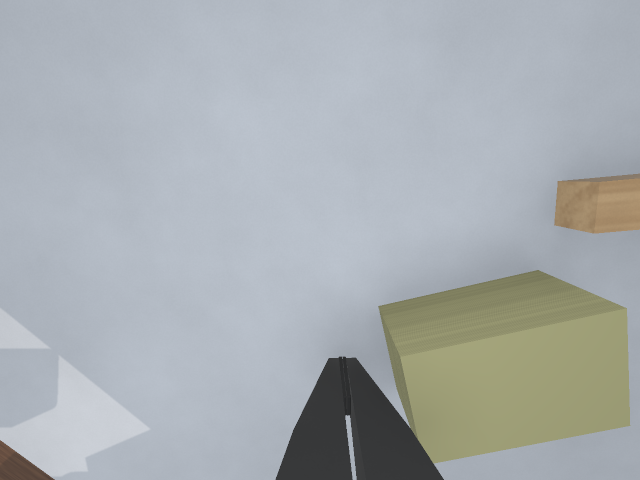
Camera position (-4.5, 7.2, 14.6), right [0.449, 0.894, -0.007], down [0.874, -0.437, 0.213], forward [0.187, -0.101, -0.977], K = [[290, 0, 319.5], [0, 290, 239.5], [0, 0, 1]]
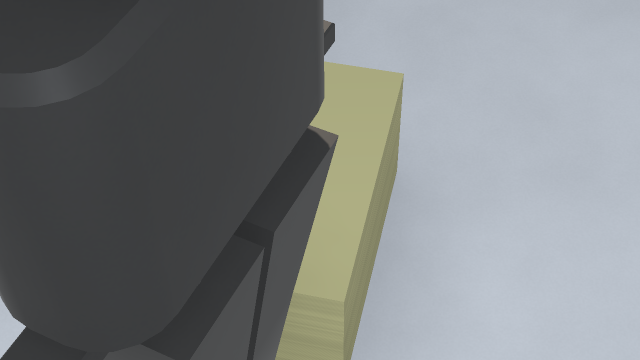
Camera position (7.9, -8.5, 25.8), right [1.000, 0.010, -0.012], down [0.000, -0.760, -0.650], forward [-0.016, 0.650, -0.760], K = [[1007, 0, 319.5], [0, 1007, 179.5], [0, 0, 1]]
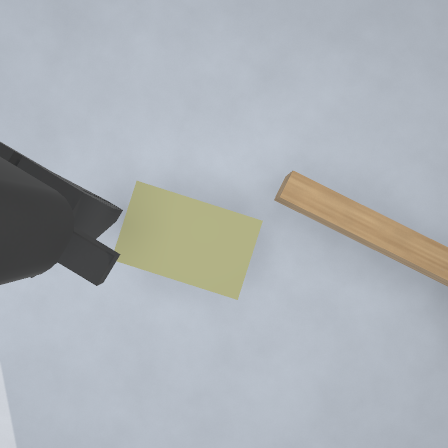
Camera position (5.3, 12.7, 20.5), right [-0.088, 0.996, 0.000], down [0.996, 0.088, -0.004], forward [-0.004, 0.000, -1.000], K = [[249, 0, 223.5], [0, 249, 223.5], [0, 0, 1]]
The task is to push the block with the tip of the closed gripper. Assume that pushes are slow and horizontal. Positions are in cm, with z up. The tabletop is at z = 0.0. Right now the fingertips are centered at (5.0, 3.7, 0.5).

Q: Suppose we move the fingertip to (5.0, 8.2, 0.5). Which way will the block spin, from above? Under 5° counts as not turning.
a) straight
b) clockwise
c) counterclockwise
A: b

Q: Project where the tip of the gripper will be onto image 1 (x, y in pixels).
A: (419, 331)

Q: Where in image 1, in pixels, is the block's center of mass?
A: (486, 357)

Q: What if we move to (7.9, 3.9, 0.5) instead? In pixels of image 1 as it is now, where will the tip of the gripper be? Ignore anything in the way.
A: (368, 403)

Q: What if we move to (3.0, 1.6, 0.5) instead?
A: (292, 351)
